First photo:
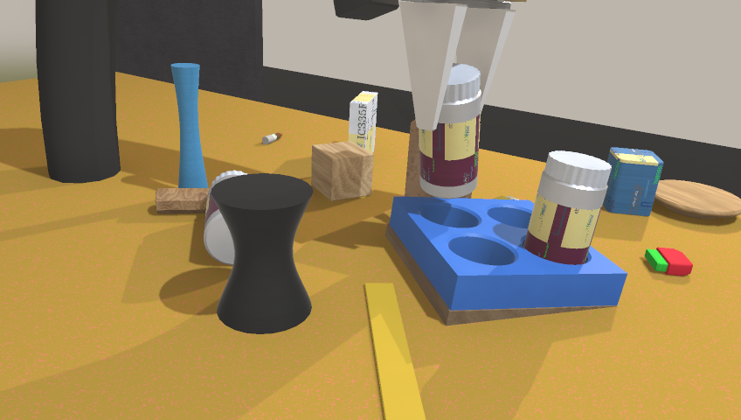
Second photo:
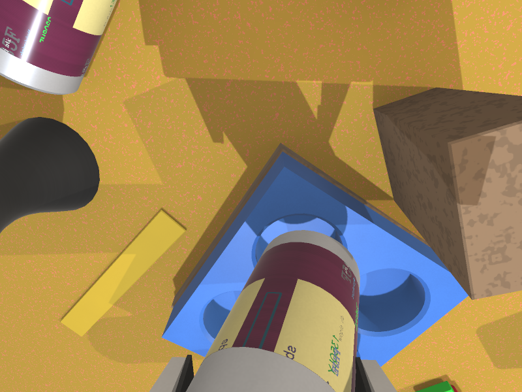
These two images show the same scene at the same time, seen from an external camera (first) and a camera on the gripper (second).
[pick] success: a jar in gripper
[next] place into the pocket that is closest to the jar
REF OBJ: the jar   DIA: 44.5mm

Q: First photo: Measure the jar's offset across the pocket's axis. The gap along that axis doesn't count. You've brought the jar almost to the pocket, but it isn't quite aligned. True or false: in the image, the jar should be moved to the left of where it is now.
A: False
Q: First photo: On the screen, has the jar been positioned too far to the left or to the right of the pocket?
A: It has been positioned too far to the left.
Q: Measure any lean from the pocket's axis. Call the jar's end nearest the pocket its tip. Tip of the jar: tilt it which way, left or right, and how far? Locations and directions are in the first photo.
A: 9° to the left
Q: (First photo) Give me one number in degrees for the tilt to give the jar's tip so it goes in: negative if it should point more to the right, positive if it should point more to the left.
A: +9°
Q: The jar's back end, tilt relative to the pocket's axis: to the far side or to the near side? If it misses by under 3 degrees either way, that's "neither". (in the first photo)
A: near side
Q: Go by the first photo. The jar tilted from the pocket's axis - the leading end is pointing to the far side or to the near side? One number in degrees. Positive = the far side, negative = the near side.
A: +14
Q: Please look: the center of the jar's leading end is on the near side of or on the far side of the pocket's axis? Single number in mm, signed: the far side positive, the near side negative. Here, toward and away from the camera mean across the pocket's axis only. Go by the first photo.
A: +5.8
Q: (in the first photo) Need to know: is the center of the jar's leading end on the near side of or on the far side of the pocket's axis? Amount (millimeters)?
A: far side, 5.8 mm
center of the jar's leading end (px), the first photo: (448, 184)
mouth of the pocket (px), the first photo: (449, 214)
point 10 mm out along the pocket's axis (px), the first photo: (451, 202)
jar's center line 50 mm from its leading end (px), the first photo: (449, 127)
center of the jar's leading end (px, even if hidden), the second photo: (309, 270)
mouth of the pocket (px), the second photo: (299, 256)
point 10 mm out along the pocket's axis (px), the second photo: (300, 267)
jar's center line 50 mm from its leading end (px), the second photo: (281, 366)
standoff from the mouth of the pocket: 22.0 mm
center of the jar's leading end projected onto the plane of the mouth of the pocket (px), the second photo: (304, 244)
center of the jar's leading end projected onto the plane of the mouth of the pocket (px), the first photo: (443, 210)
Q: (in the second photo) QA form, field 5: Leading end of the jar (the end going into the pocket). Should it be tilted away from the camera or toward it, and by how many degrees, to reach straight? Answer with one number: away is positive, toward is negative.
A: -3°
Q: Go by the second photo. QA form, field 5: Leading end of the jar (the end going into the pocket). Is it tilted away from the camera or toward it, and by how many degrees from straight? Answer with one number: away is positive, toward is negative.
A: 3°
